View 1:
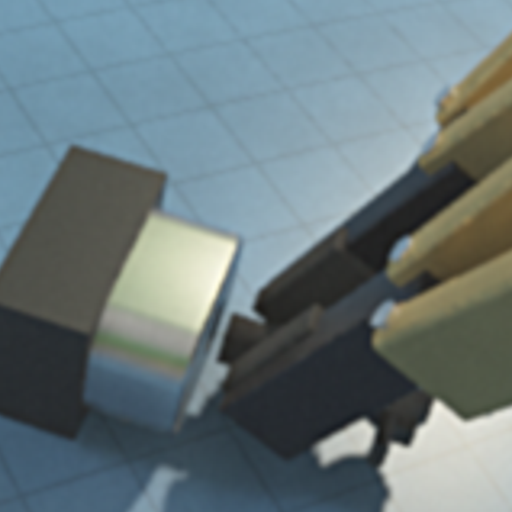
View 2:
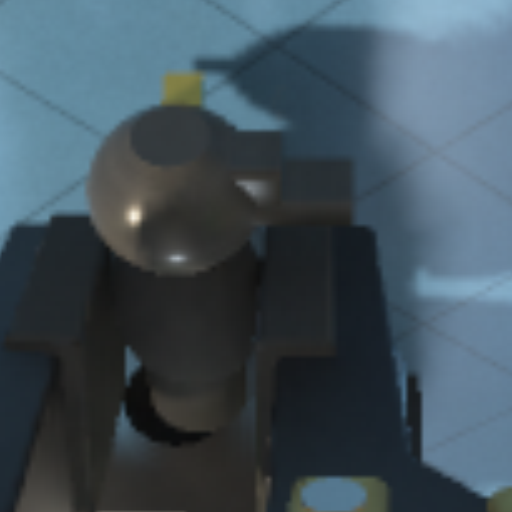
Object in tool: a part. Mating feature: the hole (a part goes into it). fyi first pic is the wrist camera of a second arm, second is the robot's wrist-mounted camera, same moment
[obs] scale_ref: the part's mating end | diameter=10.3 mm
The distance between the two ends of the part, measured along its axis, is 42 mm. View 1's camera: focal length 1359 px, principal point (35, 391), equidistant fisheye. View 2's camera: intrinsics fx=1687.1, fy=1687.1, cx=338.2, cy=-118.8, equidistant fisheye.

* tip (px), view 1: (224, 336)
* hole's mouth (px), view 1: (214, 326)
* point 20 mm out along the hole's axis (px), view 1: (313, 358)
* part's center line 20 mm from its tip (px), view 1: (323, 370)
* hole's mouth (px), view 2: (177, 398)
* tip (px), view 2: (200, 392)
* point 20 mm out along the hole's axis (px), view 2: (162, 291)
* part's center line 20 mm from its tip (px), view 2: (186, 283)
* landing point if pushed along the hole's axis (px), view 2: (202, 404)
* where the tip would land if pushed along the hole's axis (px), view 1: (211, 332)

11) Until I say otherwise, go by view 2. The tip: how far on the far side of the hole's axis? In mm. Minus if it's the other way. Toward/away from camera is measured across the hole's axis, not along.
-1

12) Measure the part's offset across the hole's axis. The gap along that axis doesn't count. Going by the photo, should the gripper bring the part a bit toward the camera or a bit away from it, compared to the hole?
A bit away from the camera, 1 mm.

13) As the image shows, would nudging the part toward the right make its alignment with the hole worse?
Yes

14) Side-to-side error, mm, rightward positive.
2 mm
